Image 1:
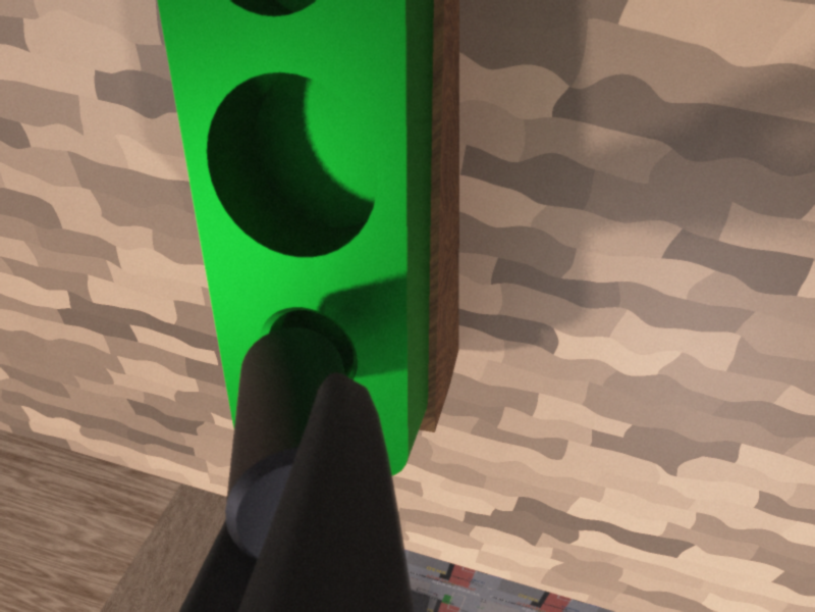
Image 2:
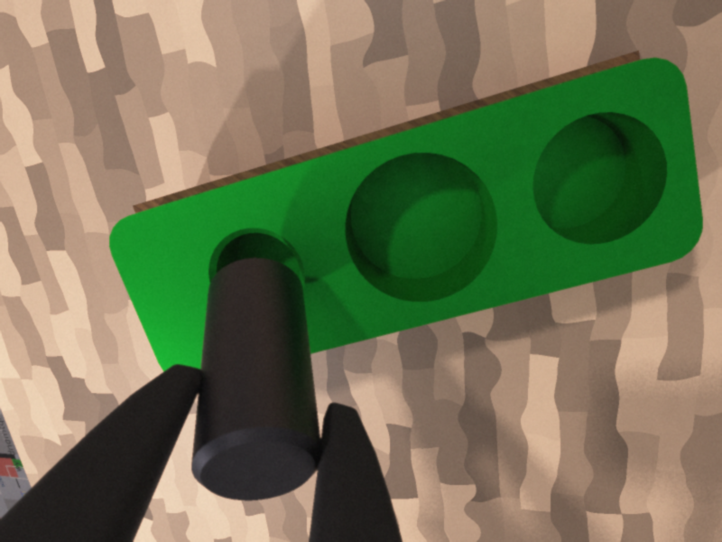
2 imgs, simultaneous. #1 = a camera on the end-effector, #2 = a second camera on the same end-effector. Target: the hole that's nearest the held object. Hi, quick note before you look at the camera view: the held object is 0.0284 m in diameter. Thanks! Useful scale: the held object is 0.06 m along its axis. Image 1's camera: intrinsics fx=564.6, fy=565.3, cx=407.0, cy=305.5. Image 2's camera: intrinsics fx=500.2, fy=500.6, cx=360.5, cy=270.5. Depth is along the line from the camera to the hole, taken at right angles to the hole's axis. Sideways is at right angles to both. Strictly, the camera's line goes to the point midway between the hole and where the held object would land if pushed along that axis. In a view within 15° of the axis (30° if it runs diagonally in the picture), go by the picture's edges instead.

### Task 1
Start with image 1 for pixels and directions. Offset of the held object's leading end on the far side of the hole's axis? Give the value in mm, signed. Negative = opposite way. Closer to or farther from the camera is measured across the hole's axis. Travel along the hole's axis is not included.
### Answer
-3
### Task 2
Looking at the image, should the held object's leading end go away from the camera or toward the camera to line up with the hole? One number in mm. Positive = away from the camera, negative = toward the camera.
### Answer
+3
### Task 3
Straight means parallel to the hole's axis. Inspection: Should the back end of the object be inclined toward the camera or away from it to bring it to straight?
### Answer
The back end should be inclined 21° away from the camera.
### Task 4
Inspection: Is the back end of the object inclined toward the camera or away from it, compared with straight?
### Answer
The back end is inclined 21° toward the camera.
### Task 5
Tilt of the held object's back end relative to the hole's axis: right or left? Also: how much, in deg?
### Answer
right, 18°
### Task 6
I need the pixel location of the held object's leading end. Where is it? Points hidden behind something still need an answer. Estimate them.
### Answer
x=292, y=370
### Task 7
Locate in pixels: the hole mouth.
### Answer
x=307, y=354
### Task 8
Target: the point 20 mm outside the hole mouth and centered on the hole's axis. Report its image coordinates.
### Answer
x=278, y=391
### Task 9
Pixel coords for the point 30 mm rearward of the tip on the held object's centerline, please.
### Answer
x=296, y=428
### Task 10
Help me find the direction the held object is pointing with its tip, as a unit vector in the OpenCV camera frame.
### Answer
[-0.22, -0.36, 0.91]
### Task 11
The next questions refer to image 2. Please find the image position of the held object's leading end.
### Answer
x=256, y=290
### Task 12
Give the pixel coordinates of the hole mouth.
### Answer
x=256, y=275
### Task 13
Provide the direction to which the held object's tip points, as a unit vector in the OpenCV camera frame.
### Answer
[-0.17, -0.64, 0.75]
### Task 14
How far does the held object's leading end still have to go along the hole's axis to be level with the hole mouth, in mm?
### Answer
14 mm
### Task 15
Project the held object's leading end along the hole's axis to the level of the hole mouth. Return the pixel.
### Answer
x=266, y=277
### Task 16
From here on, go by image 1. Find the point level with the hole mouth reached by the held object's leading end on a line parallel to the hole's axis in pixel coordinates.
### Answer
x=311, y=346
